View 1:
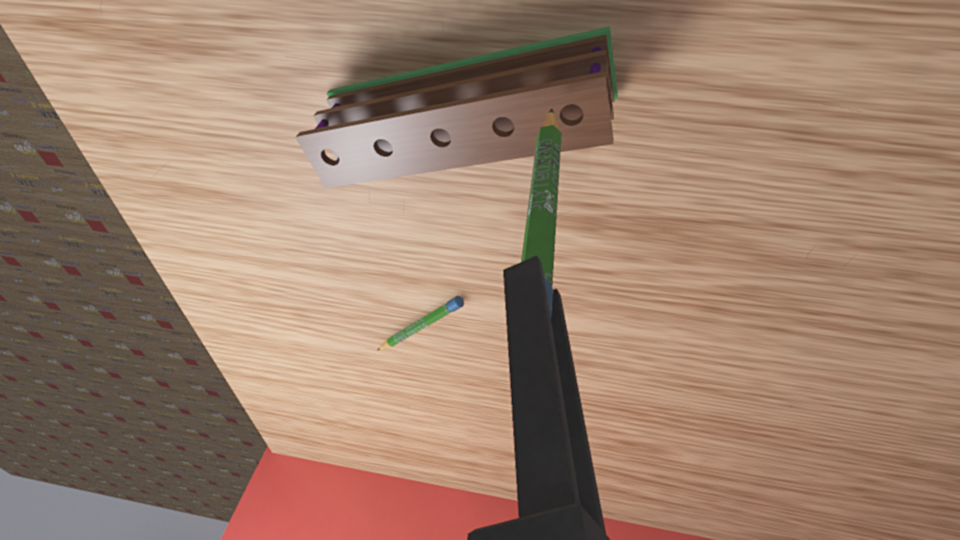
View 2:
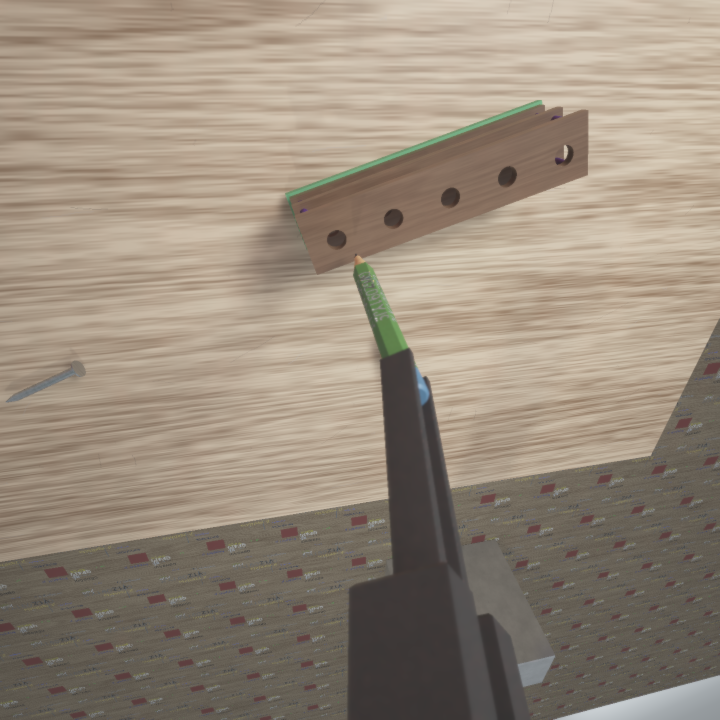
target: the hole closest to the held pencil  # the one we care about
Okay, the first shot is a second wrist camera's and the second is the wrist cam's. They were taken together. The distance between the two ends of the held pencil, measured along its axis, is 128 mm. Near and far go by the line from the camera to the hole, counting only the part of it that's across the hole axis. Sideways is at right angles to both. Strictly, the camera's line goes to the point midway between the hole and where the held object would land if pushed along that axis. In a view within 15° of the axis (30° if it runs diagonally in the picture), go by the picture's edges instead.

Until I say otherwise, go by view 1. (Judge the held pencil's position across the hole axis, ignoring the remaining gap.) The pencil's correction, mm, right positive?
10 mm
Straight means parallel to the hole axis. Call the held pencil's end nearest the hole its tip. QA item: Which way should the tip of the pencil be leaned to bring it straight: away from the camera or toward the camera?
The tip should be leaned 2° toward the camera.
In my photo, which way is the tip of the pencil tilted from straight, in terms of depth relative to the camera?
Away from the camera
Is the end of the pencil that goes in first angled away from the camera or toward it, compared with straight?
away
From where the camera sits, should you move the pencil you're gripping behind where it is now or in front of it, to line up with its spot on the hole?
Behind
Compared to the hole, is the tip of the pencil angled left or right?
Left.
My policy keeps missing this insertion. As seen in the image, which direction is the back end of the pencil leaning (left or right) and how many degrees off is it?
Right, 3 degrees
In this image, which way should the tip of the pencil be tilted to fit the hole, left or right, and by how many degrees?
Right, 3 degrees
